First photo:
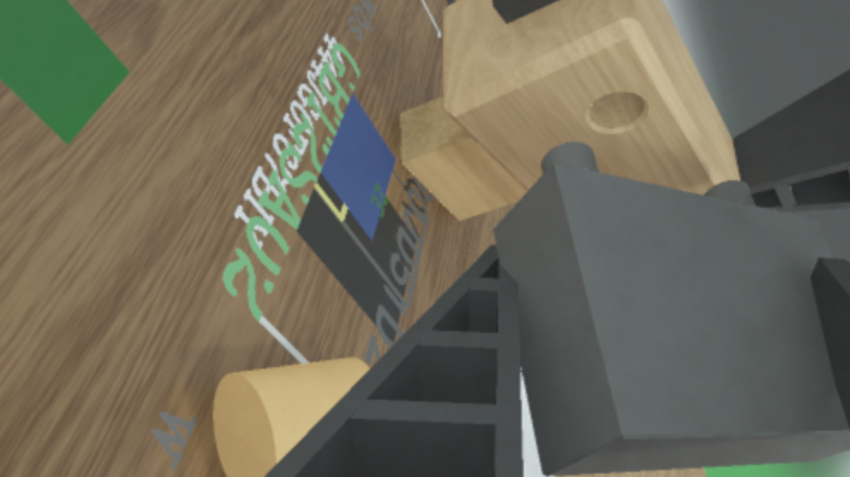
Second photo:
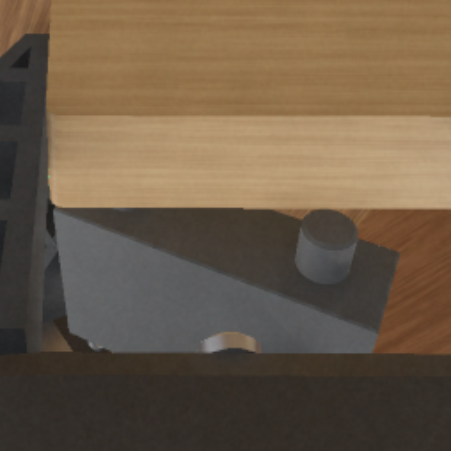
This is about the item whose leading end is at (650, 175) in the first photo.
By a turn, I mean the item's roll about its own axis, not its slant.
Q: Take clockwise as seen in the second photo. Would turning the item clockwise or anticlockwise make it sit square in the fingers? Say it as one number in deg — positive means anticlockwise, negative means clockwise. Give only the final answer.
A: -28
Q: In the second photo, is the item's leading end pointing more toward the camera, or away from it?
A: toward
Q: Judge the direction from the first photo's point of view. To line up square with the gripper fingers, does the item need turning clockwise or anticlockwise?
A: anticlockwise
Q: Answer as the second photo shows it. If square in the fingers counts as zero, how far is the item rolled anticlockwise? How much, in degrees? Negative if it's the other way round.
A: +28
